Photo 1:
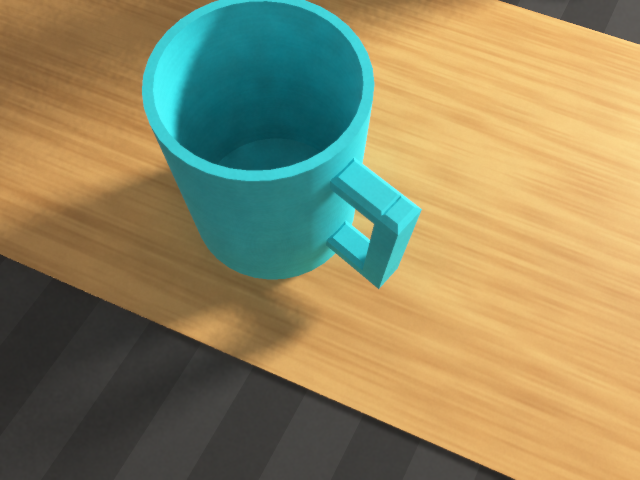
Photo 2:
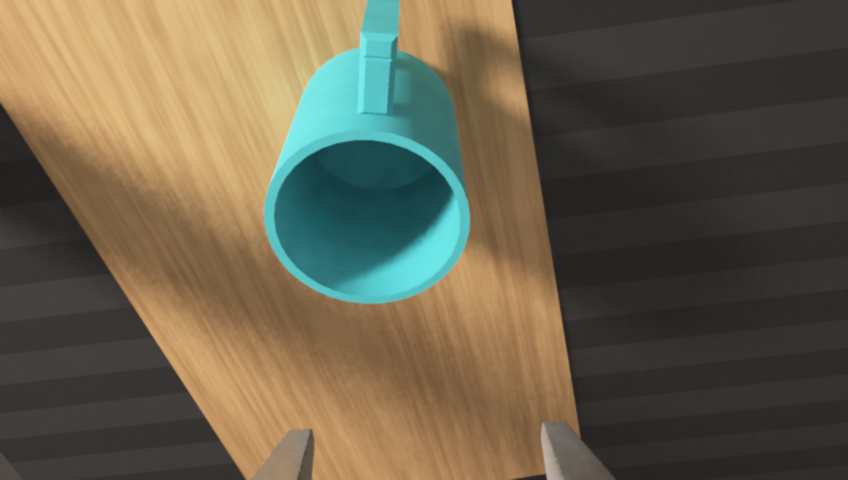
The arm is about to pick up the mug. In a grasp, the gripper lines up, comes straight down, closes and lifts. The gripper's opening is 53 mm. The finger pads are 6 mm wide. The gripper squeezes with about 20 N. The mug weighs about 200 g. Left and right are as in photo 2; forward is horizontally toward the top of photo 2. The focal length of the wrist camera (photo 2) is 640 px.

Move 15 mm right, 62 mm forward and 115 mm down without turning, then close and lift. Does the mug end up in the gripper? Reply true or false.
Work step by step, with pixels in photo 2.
Open fingertips: (385, 25) and (546, 20)
Their height above the table: 68 mm
Way in: a finger hits the mug at (371, 40).
Answer: false

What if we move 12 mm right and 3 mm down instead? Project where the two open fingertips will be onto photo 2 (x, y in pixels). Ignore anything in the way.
(366, 423) and (590, 416)
